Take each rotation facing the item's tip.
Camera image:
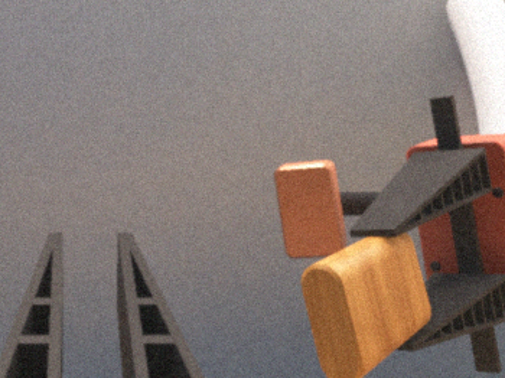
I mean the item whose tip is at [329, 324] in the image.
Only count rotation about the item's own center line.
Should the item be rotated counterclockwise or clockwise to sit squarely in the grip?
Clockwise
